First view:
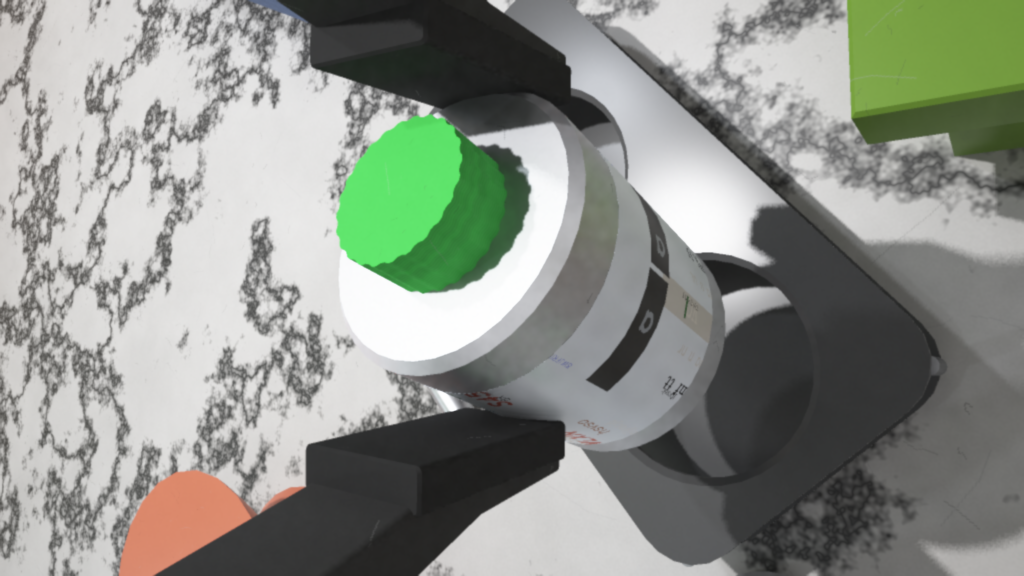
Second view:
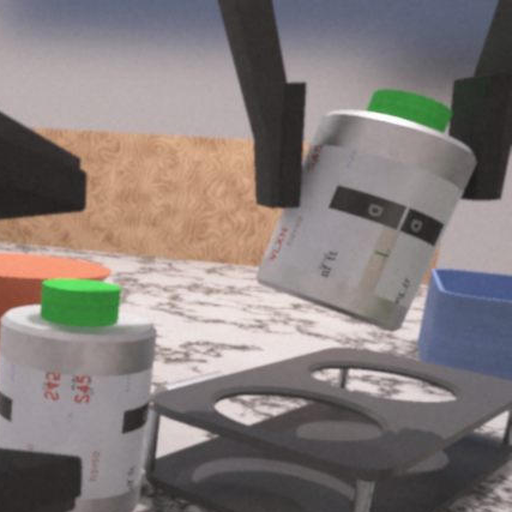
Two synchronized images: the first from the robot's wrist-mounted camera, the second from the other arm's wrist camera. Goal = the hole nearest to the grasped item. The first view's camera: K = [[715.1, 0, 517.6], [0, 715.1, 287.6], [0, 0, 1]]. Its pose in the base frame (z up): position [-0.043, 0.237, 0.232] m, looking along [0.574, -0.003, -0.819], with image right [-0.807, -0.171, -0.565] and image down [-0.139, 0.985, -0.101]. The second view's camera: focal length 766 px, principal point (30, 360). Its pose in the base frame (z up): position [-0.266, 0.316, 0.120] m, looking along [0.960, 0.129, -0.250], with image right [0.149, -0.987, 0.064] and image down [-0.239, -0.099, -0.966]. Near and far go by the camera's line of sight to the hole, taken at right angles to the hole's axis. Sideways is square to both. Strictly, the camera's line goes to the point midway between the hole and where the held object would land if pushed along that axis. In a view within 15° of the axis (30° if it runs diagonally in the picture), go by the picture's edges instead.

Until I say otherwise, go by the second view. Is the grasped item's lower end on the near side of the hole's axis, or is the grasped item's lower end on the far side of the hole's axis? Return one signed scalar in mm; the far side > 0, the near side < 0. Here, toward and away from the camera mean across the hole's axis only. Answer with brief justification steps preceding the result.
The second view: leading end at (323, 307), hole at (296, 410)
The first view: leading end at (617, 339), hole at (697, 366)
Let g be the gap along the axis, d the offset away from the second view's camera, and s the offset to the right in the second view
s ≈ 3.6 mm
In the second view it looks 40.6 mm out along the axis: 0.96 g + 0.27 d = 40.6
In the first view it looks 19.0 mm out along the axis: 0.35 g + 0.86 d - 0.36 s = 19.0
Solving: g = 40.3 mm, d = 7.2 mm
=> 7.2
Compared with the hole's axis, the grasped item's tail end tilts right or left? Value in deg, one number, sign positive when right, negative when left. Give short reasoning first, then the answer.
Leading end at (323, 307)
50 mm back along its center line: (378, 180)
If it were straight, that would be at (345, 173)
The difference has a component of 34.8 px right
At about 2.93 px/mm, that's 34.8 / 2.93 = 11.9 mm
Its tail end leans asin(11.9 / 50) = 14° that way, so its leading end points left
=> 14
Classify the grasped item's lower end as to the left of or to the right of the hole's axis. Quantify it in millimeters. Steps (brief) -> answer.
Leading end at (323, 307), hole at (296, 410)
Gap along the axis ≈ 40.1 mm
Pushed straight in, it lands at (307, 406)
Its miss has a component of 9.7 px right
Scale that way ≈ 2.71 px/mm
Offset = 9.7 / 2.71 = 3.6 mm
=> right, 3.6 mm
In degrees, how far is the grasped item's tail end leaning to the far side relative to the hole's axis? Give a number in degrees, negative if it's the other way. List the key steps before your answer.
If it were straight, the grasped item would be seen about 82° from end-on
It's seen about 90° from end-on
Its tail end leans 90 - 82 = 8° to the far side, so its leading end points to the near side
=> 8
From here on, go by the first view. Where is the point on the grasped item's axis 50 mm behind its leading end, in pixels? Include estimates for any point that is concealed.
(498, 258)
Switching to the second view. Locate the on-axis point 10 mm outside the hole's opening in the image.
(300, 385)
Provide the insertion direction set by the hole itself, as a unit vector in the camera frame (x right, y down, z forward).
[-0.06, 0.97, 0.25]
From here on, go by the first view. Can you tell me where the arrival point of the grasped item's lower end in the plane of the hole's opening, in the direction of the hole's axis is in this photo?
(679, 345)
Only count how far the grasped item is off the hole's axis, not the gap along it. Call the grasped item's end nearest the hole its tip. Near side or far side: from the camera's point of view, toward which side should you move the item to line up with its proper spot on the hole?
Near side
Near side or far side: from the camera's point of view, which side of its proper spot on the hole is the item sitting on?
Far side
